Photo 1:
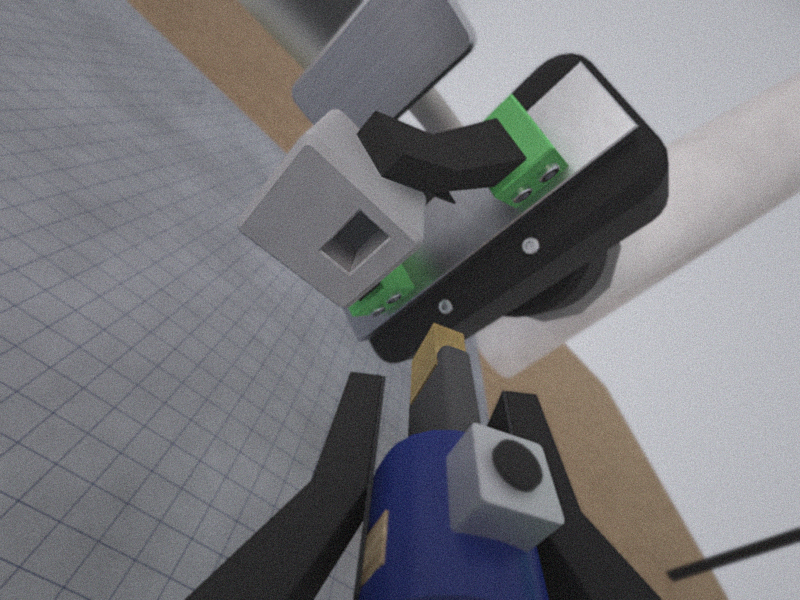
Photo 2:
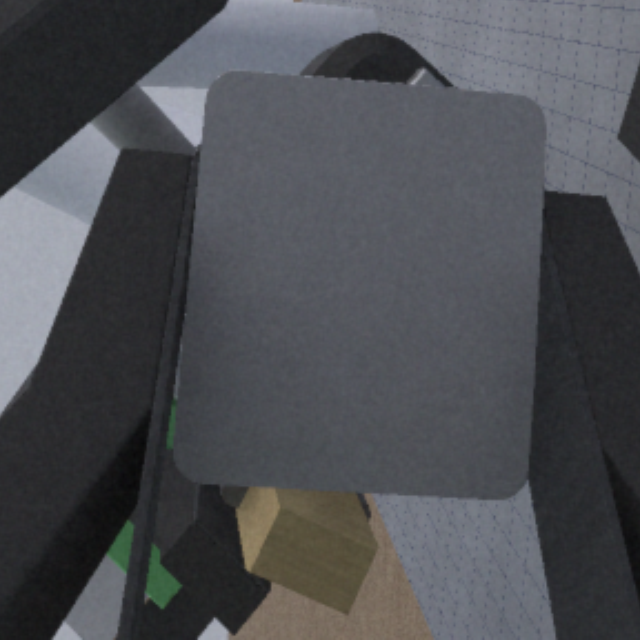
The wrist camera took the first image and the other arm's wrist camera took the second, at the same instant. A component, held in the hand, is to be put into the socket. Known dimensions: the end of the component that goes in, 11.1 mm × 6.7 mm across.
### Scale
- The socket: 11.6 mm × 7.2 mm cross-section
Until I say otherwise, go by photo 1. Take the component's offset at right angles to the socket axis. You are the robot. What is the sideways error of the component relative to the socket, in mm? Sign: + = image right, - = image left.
+19.1 mm

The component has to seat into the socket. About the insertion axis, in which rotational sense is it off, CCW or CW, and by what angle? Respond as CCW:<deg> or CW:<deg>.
CCW:22

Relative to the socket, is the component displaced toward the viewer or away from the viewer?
Away from the viewer

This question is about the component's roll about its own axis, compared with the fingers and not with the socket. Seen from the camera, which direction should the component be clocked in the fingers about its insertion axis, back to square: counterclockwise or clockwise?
counterclockwise

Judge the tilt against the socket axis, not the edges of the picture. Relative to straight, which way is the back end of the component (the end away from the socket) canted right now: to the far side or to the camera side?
Camera side

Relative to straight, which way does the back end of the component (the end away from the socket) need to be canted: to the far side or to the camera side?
Far side

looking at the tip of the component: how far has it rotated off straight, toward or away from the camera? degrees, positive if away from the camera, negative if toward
+5°
